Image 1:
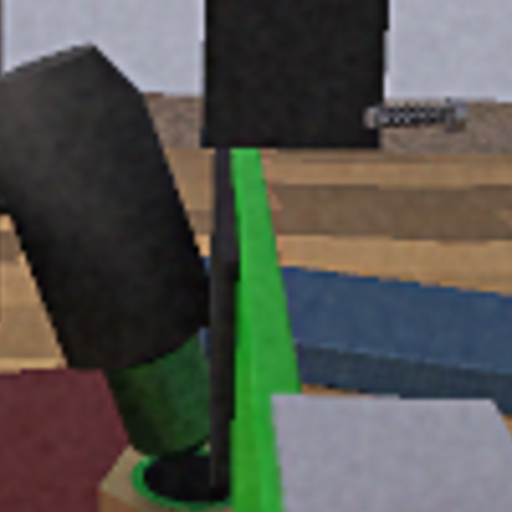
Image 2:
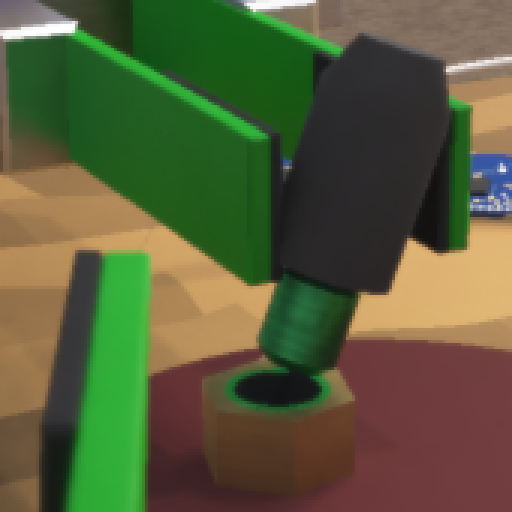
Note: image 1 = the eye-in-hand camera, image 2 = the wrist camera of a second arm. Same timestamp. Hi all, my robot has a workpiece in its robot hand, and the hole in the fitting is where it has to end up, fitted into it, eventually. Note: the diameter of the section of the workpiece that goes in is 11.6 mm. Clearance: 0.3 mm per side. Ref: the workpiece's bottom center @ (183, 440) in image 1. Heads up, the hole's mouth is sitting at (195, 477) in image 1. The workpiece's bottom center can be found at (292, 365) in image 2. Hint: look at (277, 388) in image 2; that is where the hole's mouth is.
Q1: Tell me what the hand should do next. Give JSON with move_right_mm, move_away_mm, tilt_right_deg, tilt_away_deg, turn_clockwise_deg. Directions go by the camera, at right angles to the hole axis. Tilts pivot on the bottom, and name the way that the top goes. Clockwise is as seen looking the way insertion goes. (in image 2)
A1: {"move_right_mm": -2.0, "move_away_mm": 0.5, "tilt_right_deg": -19, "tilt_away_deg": -9, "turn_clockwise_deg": 0}

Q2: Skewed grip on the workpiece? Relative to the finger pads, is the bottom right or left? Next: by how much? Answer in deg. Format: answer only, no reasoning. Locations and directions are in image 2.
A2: Left, 20.8°

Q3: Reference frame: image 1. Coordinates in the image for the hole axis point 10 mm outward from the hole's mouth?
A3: (198, 395)

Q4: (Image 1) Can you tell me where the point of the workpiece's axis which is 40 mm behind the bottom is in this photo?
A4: (61, 116)

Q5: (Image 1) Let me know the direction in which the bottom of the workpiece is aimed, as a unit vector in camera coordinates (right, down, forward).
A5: [0.33, 0.93, 0.18]

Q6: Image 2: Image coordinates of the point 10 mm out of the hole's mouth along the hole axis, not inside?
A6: (277, 321)

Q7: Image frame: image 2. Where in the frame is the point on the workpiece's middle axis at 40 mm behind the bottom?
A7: (388, 90)

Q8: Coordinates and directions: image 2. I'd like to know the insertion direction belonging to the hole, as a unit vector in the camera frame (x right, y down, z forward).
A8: [0.02, 0.95, 0.30]

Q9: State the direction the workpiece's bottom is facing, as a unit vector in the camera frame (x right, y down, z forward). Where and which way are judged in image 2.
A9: [-0.31, 0.94, 0.15]

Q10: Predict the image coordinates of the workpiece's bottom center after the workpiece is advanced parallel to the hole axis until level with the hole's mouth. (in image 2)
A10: (292, 390)

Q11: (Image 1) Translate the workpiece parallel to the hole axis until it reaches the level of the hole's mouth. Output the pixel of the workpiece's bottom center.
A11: (182, 471)

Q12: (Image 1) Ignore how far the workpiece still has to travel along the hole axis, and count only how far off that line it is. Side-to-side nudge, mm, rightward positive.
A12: 1.5 mm

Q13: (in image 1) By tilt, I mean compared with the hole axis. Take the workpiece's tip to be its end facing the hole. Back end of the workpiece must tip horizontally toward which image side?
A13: Right

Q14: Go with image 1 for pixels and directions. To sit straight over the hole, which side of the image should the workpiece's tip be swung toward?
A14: Left
